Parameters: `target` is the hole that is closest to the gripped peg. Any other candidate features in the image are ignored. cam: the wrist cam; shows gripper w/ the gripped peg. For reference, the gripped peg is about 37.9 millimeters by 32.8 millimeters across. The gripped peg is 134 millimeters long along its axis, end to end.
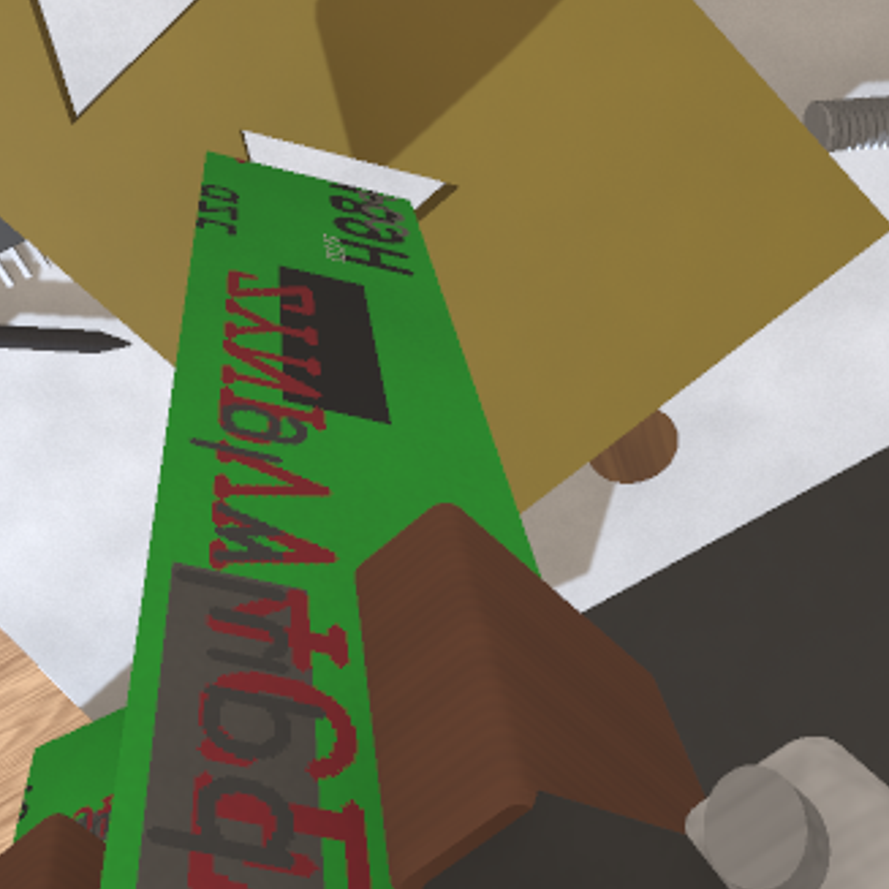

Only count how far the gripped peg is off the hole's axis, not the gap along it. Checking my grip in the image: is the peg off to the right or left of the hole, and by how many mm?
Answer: Left, 7.6 mm
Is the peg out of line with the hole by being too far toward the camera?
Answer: Yes
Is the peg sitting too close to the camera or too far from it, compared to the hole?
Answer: Too close
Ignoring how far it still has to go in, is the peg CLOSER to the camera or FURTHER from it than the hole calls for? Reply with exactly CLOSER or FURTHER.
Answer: CLOSER
